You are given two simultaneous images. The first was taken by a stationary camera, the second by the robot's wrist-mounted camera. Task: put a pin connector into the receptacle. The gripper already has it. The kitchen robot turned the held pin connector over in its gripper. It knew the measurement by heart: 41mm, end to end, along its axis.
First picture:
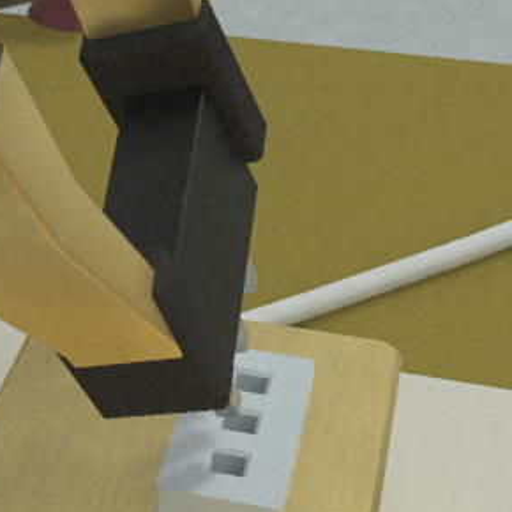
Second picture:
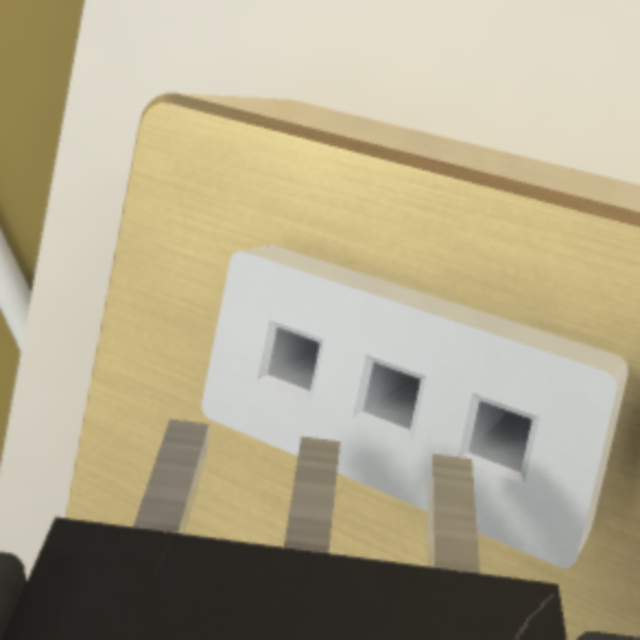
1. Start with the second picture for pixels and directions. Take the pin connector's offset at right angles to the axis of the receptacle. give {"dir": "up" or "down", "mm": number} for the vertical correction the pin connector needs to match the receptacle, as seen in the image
{"dir": "up", "mm": 2}
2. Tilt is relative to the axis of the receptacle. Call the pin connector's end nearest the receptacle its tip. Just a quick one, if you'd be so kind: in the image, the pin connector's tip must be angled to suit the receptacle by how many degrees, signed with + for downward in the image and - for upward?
+25.0°
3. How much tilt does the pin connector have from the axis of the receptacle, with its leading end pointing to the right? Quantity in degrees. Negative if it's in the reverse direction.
-18.7
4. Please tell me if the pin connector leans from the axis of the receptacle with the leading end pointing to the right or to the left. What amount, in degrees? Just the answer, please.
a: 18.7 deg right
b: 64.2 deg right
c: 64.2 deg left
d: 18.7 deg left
d
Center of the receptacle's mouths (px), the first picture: (239, 419)
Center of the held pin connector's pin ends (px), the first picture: (238, 343)
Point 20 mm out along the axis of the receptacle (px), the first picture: (252, 316)
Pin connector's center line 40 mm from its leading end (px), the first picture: (148, 188)
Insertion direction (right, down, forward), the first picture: [0.01, 0.82, 0.57]
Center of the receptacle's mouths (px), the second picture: (389, 397)
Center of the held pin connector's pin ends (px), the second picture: (318, 453)
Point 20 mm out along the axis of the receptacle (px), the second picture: (298, 458)
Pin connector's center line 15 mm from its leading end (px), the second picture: (300, 597)
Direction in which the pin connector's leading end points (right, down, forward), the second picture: [0.06, -0.41, 0.91]
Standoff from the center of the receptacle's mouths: 14 mm
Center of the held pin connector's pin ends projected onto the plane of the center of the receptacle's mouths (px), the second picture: (379, 411)
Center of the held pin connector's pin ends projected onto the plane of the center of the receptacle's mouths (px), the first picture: (229, 415)
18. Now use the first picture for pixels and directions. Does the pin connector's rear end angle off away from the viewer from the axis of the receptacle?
No
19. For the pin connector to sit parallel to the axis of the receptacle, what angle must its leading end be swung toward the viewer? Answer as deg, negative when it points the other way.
23.8
